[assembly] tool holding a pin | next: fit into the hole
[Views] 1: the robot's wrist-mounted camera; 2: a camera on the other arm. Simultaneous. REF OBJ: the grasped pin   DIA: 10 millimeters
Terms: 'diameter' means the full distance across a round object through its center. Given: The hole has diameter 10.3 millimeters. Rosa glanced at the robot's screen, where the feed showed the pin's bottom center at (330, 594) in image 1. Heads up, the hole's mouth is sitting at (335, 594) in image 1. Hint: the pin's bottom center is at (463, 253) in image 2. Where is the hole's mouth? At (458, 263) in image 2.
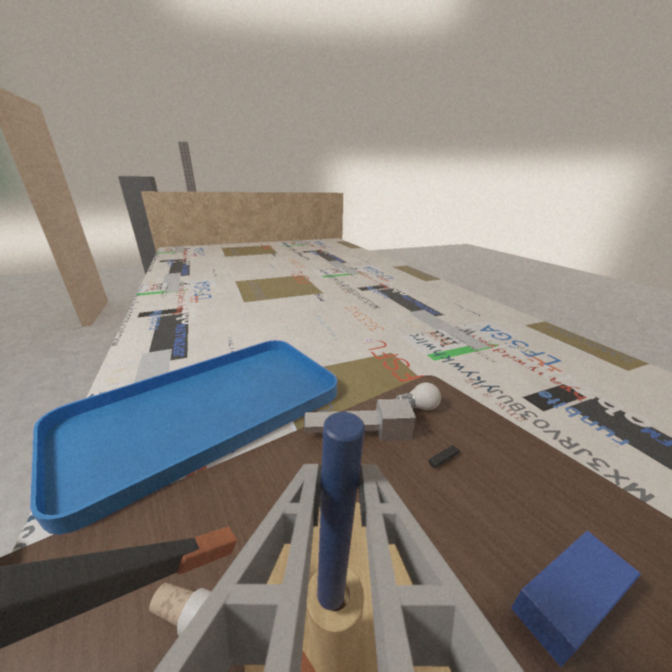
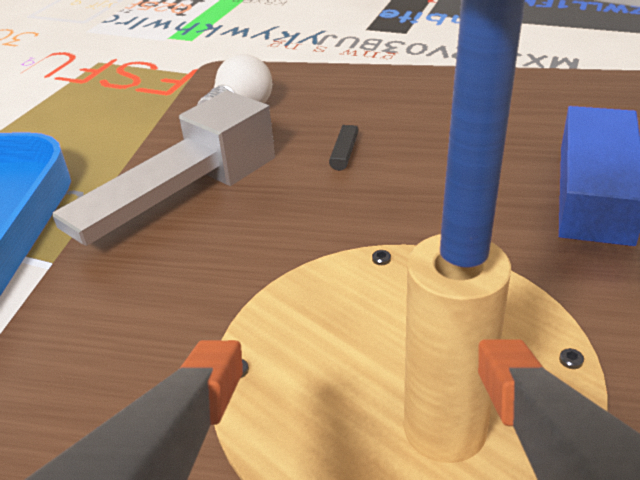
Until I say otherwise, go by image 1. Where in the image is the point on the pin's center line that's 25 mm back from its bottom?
(333, 555)
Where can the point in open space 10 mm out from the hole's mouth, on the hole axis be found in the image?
(335, 579)
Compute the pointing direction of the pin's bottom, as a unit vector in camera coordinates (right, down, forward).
[-0.05, 0.88, 0.47]
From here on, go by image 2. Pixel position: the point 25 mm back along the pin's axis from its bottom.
(476, 146)
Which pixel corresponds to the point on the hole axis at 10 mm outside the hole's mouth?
(462, 225)
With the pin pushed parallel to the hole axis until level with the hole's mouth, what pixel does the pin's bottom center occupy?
(462, 271)
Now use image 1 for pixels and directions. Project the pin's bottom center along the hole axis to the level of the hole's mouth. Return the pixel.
(330, 600)
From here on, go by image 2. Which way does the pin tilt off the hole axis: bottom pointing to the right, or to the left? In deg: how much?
Left, 1°
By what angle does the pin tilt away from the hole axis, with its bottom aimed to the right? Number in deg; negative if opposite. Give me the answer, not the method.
-1
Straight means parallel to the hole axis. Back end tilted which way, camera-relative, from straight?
Away from the camera.
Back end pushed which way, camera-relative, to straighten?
Toward the camera.
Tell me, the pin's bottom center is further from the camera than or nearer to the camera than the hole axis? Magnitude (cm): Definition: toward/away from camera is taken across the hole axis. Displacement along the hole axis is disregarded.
Nearer, 0.27 cm
